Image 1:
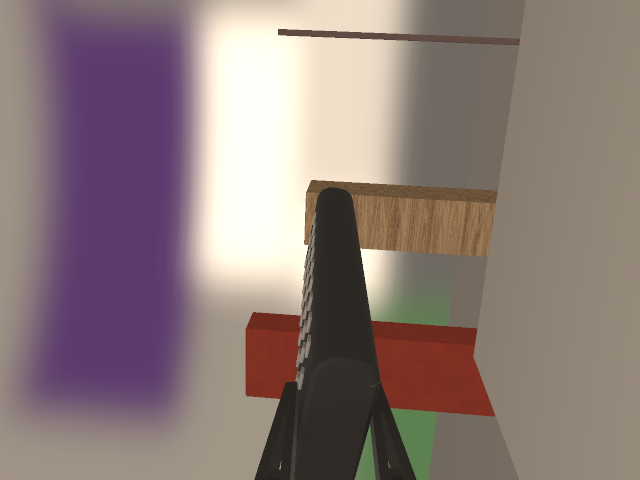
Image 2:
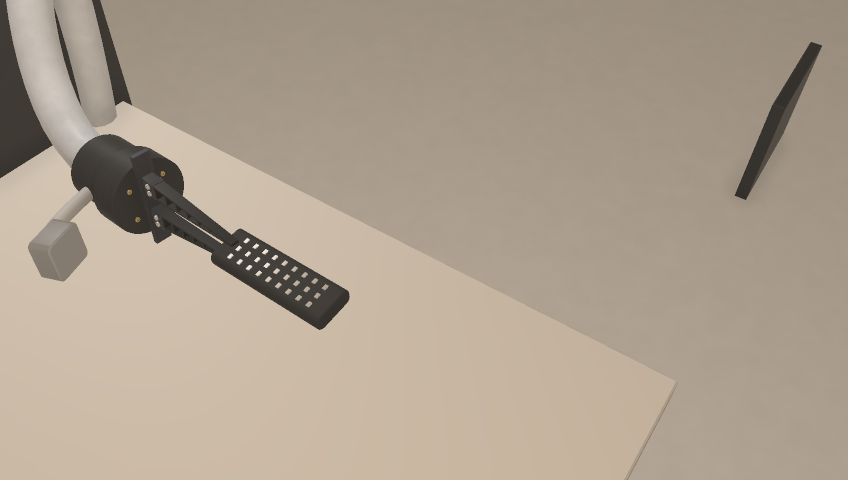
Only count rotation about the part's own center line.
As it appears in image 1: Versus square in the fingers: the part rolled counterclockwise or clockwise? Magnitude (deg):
Clockwise, 12°
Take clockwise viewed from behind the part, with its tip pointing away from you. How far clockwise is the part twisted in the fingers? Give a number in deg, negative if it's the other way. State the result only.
12
